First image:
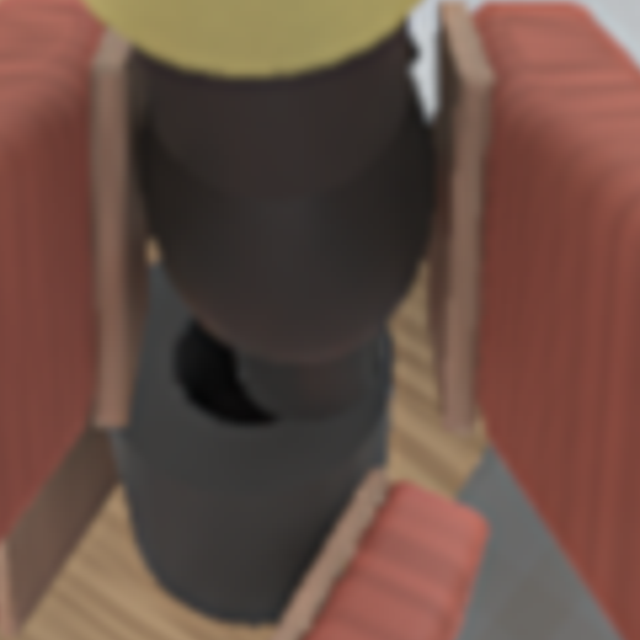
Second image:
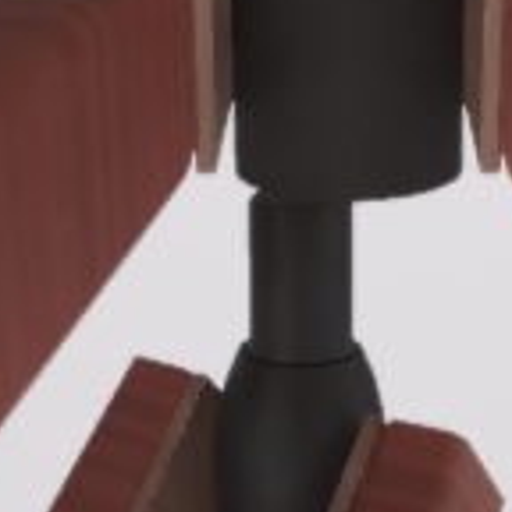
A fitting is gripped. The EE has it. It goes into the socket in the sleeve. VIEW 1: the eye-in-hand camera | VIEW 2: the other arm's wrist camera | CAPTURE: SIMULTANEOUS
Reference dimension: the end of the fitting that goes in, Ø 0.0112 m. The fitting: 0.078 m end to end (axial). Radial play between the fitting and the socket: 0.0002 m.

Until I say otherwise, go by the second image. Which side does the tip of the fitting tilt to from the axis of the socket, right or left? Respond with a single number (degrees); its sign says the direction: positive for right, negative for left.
1
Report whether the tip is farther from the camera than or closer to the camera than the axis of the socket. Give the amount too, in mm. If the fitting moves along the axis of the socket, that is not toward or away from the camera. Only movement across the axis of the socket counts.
Farther, 1 mm
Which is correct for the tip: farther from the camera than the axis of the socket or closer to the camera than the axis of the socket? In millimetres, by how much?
Farther, 1 mm
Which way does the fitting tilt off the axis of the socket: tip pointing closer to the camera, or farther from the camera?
Farther
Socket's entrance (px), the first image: (247,359)
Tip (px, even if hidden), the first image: (308,356)
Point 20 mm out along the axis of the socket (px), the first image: (239,237)
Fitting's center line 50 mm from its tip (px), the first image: (274,48)
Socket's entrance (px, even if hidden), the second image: (348,167)
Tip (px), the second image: (301,196)
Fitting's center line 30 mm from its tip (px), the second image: (300,457)
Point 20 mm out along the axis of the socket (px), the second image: (349,342)
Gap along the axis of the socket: 3 mm
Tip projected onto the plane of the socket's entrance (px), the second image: (300,165)
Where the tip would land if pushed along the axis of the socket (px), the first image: (308,375)
